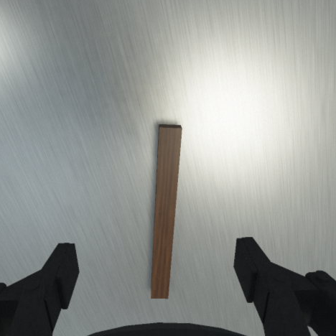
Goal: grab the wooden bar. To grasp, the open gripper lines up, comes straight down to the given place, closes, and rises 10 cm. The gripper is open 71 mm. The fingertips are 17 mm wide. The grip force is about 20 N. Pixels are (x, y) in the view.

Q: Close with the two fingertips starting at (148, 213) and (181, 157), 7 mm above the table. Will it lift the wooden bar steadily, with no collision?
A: No.
